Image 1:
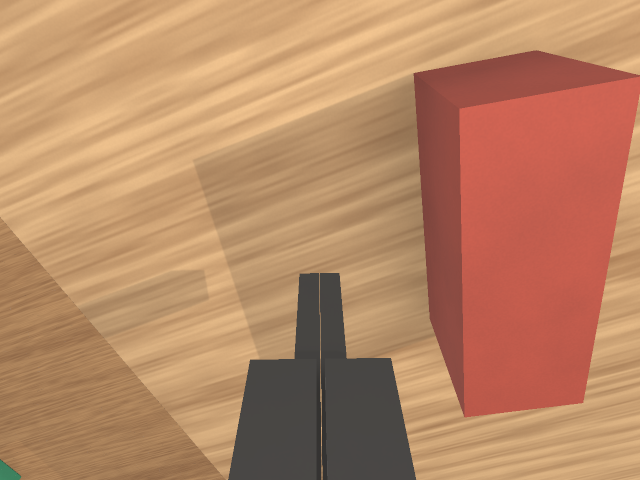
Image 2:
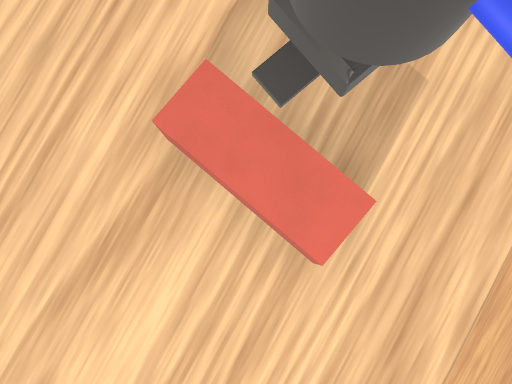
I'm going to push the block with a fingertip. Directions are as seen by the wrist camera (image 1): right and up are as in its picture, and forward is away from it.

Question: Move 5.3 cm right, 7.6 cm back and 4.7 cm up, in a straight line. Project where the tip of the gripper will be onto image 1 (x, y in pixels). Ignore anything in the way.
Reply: [591, 98]

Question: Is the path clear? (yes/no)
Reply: yes

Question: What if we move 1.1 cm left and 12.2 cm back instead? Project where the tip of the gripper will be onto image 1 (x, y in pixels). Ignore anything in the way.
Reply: [200, 458]

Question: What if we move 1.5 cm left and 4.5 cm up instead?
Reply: [280, 170]

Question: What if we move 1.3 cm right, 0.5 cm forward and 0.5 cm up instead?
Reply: [354, 277]

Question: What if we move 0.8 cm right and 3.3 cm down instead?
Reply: [341, 380]
